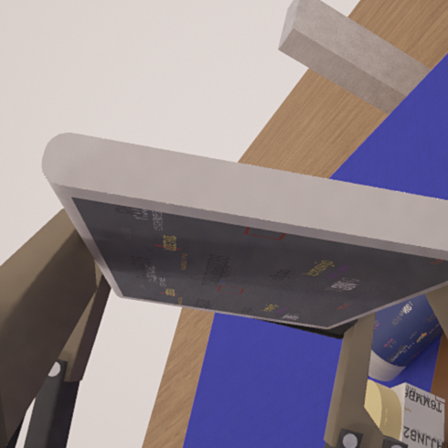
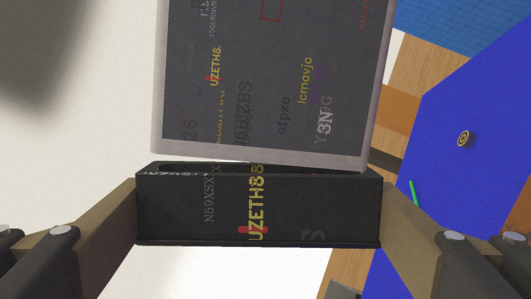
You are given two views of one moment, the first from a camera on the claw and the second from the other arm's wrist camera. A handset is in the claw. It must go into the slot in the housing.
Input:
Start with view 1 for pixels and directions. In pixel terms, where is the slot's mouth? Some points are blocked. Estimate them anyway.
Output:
[237, 261]

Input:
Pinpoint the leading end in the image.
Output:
[227, 301]

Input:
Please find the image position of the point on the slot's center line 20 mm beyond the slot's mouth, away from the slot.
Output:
[238, 244]

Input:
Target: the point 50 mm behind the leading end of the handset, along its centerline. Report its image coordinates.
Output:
[246, 273]

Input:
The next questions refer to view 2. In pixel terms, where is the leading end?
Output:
[261, 160]

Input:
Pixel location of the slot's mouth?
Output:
[260, 168]

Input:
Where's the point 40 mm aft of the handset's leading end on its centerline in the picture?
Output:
[277, 33]

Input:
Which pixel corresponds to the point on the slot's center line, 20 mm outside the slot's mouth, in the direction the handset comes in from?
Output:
[261, 115]

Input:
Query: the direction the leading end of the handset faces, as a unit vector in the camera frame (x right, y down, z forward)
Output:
[-0.12, 0.97, 0.21]

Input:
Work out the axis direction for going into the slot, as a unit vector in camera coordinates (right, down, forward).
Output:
[-0.02, 0.98, 0.17]

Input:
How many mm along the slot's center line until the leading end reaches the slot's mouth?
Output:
6.4 mm

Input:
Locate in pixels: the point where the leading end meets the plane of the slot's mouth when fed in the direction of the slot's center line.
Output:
[261, 179]

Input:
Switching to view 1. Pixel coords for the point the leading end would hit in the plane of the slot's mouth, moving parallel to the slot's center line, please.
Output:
[227, 305]

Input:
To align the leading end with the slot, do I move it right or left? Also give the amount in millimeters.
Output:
right, 2.8 mm

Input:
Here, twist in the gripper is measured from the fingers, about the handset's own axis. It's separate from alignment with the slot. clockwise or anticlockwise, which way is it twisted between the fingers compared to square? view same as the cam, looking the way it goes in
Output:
clockwise

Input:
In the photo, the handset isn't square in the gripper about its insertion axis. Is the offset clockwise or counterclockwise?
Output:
Clockwise

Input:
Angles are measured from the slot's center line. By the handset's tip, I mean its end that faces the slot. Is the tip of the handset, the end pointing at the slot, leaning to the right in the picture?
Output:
No

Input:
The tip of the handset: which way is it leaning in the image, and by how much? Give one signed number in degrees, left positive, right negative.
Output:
5°

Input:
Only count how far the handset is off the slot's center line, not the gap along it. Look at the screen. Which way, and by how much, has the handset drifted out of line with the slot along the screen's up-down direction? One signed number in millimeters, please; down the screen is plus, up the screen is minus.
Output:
+14.9 mm

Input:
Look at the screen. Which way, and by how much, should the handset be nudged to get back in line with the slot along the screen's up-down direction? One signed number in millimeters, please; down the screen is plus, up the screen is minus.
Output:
-14.9 mm

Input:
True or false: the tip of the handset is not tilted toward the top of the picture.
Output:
False

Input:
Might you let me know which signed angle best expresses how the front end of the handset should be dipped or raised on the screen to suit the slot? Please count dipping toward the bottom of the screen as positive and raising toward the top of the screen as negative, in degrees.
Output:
+4°

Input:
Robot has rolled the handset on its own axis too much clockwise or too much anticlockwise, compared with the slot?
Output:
anticlockwise
